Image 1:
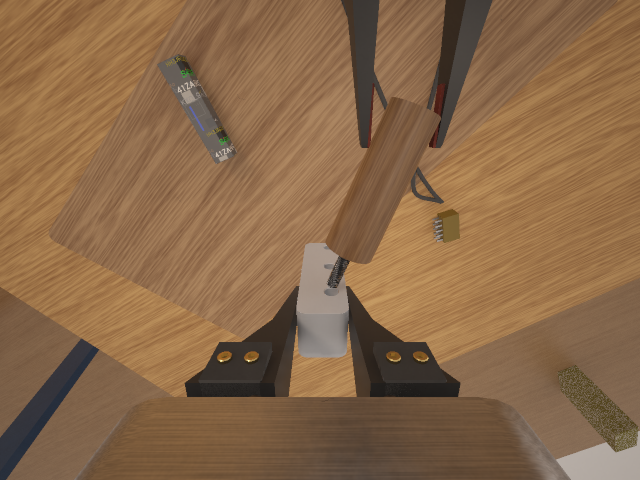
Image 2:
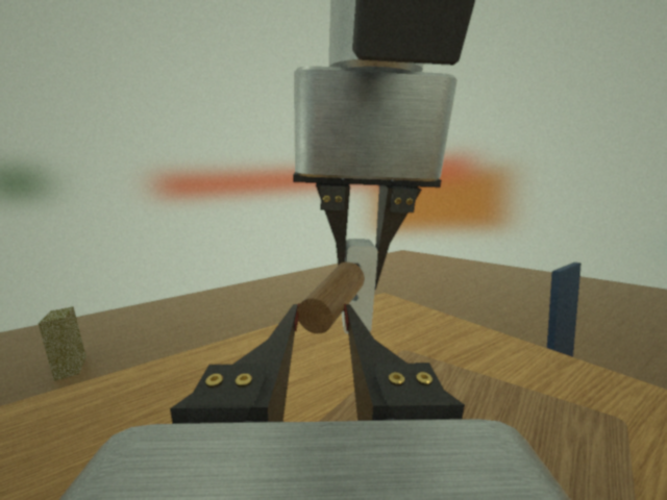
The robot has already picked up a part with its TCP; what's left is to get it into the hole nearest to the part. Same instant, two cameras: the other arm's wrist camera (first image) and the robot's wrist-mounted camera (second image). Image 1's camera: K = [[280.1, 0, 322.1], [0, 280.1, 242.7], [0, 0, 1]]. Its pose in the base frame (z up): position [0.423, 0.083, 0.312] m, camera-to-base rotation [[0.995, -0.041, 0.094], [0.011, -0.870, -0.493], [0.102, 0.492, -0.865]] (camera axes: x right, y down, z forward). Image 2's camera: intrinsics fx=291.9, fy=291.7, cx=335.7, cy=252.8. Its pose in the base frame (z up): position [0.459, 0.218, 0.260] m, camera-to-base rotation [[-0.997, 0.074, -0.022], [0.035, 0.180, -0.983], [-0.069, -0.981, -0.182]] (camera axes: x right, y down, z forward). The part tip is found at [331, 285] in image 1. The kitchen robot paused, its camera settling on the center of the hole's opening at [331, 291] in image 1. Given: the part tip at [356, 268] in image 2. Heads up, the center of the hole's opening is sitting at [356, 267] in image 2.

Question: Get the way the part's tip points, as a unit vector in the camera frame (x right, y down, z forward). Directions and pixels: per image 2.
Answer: [0.32, -0.25, 0.91]

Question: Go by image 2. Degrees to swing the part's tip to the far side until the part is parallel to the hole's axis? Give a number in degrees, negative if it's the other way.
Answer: -8

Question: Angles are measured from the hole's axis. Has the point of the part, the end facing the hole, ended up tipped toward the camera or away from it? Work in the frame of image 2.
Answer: Away from it

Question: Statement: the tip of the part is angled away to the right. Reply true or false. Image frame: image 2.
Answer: true

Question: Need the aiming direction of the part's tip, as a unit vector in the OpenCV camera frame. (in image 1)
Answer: [-0.36, 0.85, 0.38]

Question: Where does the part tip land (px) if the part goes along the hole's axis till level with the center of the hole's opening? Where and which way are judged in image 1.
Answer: [331, 291]

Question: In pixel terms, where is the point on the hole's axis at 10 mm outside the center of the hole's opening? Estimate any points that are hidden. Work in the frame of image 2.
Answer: [357, 271]

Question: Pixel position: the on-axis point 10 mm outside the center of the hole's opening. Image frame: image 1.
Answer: [331, 273]

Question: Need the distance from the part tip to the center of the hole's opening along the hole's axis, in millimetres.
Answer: 3 mm

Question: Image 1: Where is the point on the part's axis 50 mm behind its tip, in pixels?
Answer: [376, 190]

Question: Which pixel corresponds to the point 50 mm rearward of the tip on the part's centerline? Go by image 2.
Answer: [335, 292]

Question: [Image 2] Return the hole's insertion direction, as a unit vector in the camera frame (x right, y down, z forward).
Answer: [-0.04, -0.28, 0.96]

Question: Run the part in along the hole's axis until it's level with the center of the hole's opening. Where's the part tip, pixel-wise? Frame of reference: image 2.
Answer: [355, 267]

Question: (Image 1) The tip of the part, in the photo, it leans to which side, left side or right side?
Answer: left

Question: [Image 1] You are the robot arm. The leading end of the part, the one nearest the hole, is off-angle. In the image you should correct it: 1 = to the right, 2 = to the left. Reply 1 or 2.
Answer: 1
